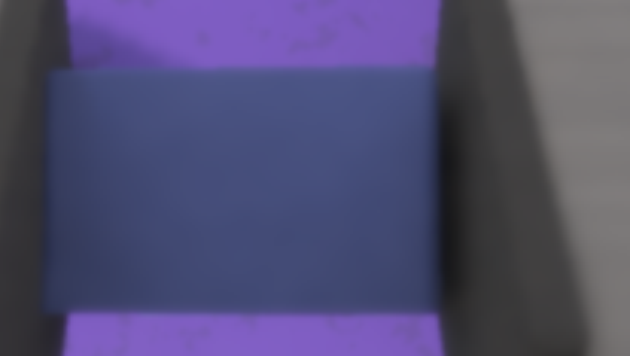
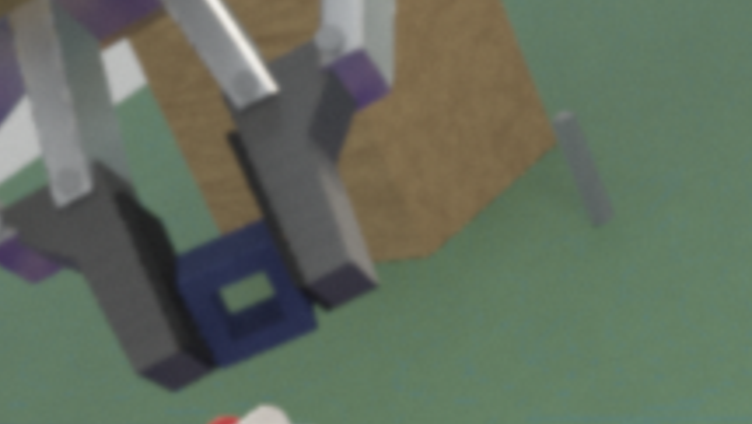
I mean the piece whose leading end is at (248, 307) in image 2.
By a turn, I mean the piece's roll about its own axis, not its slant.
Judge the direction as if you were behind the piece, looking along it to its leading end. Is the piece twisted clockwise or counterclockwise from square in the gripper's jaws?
Counterclockwise
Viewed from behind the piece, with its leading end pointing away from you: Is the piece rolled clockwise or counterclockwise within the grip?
Counterclockwise
